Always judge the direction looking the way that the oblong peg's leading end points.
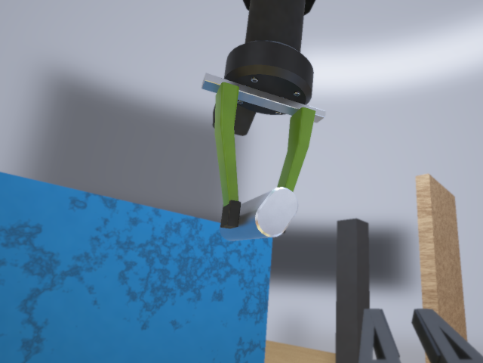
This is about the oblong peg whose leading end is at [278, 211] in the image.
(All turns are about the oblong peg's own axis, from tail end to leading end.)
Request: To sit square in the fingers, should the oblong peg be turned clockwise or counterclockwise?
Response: clockwise

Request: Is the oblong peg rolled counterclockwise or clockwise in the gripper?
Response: counterclockwise
